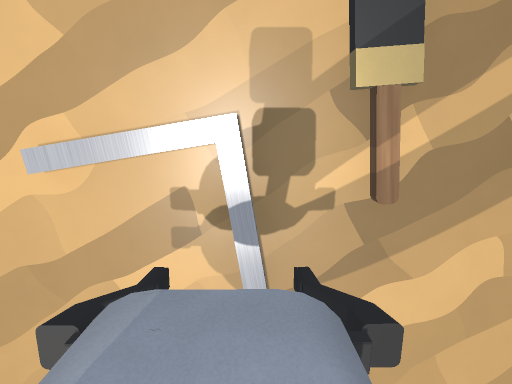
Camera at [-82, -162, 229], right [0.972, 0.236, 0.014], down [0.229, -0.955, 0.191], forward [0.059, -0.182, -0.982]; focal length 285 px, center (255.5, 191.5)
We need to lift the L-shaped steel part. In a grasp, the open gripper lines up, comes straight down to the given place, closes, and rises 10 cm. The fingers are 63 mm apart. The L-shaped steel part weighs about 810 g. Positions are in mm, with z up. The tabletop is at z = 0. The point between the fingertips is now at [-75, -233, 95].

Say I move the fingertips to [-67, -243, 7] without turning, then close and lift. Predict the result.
It swings in the fingers, since they grip too far from its center of mass.
